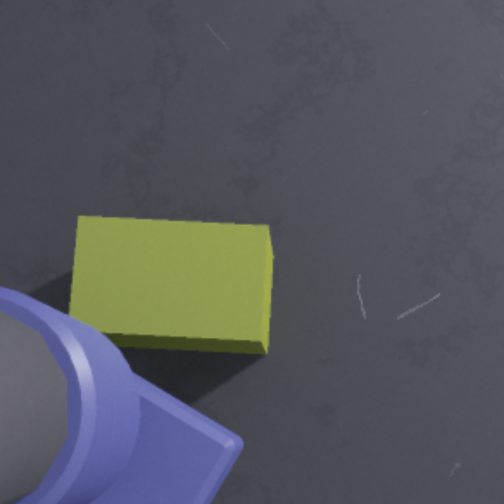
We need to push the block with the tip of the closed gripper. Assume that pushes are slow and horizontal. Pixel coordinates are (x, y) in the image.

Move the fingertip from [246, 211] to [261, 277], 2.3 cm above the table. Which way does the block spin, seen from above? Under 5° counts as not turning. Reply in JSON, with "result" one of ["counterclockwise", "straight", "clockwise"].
{"result": "clockwise"}
